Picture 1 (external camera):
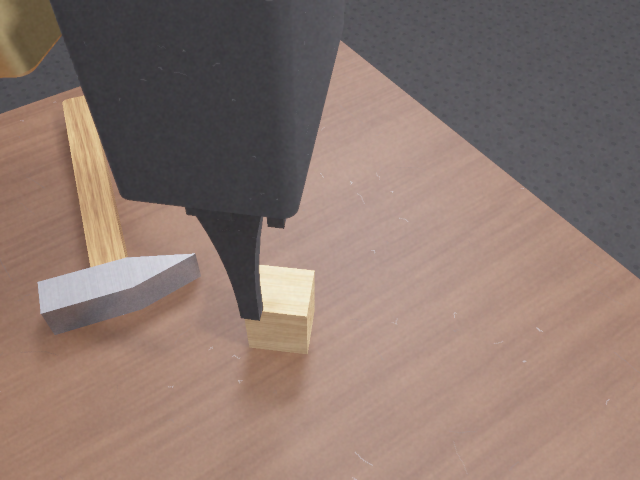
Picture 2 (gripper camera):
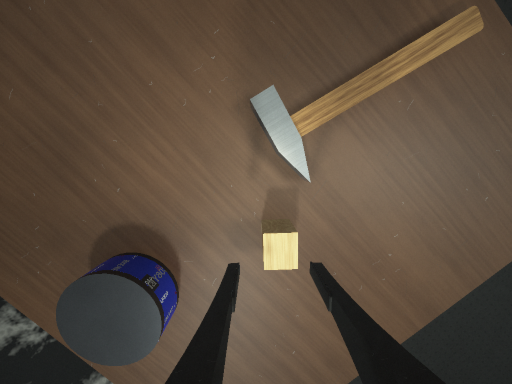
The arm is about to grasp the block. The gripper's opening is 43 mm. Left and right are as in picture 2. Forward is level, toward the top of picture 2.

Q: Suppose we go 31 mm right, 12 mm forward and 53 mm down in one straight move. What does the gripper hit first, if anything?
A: The block
